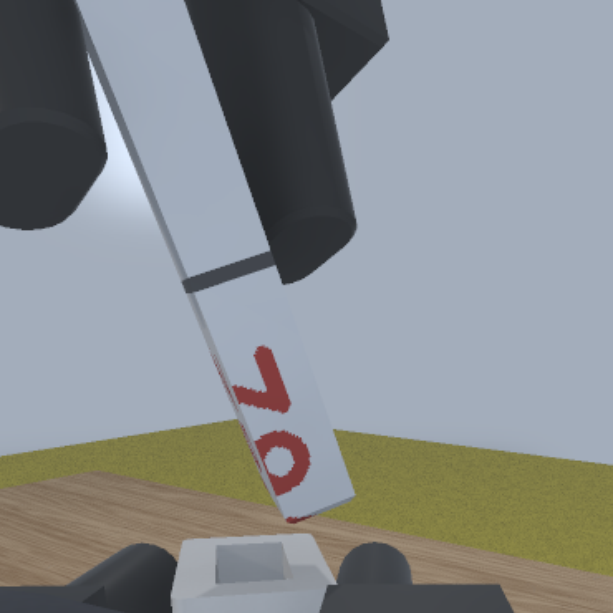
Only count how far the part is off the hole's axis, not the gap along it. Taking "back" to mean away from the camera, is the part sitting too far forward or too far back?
too far forward
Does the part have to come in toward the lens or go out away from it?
out
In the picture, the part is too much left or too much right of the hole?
Too much right
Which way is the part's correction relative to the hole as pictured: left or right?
Left
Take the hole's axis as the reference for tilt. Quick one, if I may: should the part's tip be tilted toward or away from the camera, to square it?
Toward
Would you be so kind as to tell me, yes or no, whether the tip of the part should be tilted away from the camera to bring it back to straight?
No
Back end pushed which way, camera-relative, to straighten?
Away from the camera.
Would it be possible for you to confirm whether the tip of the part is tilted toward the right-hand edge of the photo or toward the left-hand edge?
It is tilted toward the right-hand edge.
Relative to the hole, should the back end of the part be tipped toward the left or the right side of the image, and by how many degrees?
Toward the right side, 18 degrees
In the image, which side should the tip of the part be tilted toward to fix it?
Left
